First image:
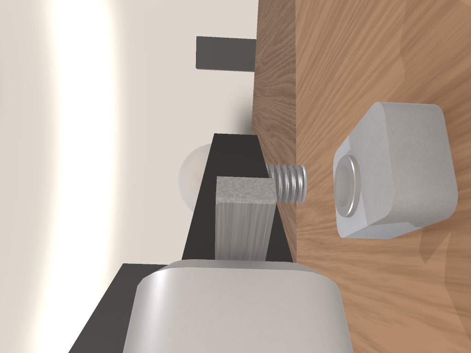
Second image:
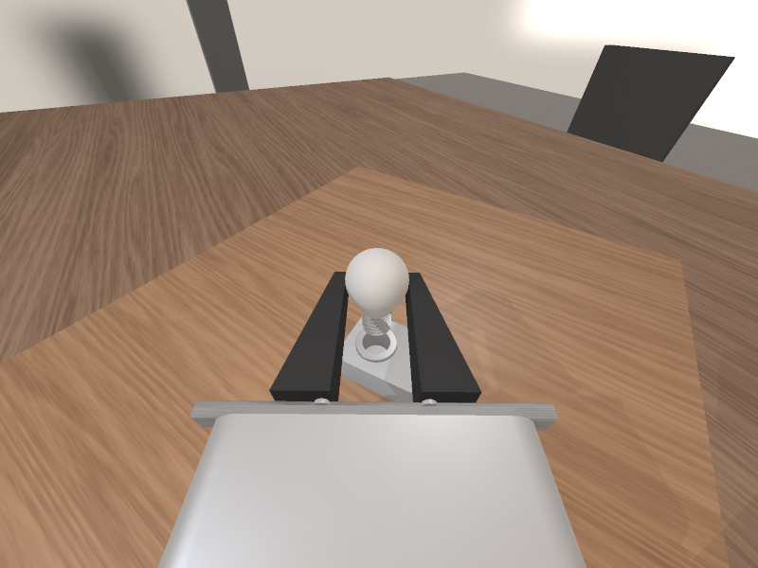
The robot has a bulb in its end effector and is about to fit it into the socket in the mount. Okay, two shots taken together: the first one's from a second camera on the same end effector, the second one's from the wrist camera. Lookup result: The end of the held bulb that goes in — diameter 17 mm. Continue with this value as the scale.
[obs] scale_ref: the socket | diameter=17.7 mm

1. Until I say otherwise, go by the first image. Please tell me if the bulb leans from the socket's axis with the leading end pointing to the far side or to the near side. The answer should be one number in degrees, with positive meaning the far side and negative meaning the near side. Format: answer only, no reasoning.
-0.1
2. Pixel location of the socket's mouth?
(343,185)
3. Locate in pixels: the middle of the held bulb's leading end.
(303,184)
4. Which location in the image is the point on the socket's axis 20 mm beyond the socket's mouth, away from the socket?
(296,184)
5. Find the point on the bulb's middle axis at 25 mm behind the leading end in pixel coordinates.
(244,182)
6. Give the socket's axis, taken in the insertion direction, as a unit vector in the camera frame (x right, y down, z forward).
[1.00, 0.04, 0.03]
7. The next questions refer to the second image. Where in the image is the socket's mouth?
(376,341)
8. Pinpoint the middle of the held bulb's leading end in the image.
(376,325)
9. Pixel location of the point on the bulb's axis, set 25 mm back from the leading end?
(376,296)
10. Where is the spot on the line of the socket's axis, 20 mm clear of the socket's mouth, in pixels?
(376,321)
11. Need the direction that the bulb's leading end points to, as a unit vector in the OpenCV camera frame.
[-0.01, 0.71, 0.70]
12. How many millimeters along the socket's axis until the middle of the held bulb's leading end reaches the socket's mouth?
16.9 mm
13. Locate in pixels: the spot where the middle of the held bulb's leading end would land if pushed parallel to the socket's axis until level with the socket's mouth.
(376,341)
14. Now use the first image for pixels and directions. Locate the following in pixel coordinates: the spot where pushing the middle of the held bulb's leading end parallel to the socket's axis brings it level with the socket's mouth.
(343,186)
